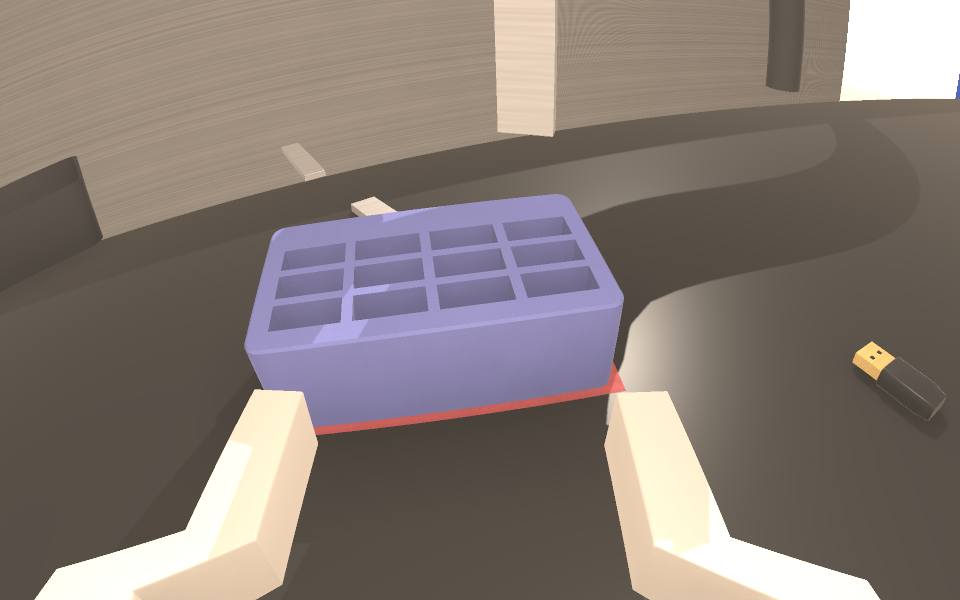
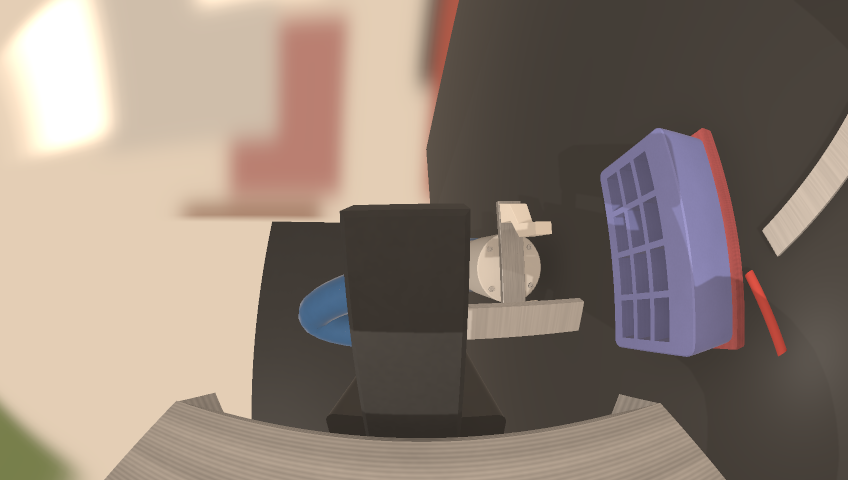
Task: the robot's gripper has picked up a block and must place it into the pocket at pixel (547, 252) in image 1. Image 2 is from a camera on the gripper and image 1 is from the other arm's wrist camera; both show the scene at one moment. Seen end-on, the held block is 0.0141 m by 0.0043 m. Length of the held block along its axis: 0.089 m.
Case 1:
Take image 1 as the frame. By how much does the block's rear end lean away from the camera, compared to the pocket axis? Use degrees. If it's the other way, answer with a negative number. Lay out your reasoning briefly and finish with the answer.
If it were straight, the block would be seen about 67° from end-on
It's seen about 67° from end-on
Its rear end leans 67 - 67 = 0°
Answer: 0
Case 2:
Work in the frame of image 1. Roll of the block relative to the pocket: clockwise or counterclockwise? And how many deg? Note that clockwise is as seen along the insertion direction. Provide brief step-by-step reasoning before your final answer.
Across its leading end, its midline runs from (499, 129) to (554, 134)
Matched to the pocket, that would run from (499, 134) to (553, 129)
So it's rolled about 24° clockwise
Answer: clockwise, 24°
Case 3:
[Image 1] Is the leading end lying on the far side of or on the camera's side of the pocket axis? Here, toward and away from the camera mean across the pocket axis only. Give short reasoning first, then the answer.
Image 1: leading end at (526, 131), pocket at (547, 252)
Image 2: leading end at (579, 314), pocket at (643, 319)
Let g be the gap along the axis, d the offset away from image 1's camera, and s the offset to the right in image 1
s ≈ -6.3 mm
In image 1 it looks 30.6 mm out along the axis: 0.81 g + 0.58 d + 0.01 s = 30.6
In image 2 it looks 28.8 mm out along the axis: 0.75 g - 0.62 d + 0.24 s = 28.8
Solving: g = 39.0 mm, d = -1.7 mm
Answer: camera's side
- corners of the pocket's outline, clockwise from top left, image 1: (510, 246), (575, 239), (585, 259), (517, 267)
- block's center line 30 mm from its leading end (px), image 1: (526, 16)
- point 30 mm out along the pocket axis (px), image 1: (550, 160)
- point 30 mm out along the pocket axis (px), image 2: (596, 326)
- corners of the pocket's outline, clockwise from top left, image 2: (636, 299), (649, 298), (650, 340), (637, 339)
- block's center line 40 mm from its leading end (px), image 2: (494, 320)
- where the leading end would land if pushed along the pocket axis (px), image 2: (643, 306)
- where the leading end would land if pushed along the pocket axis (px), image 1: (525, 255)
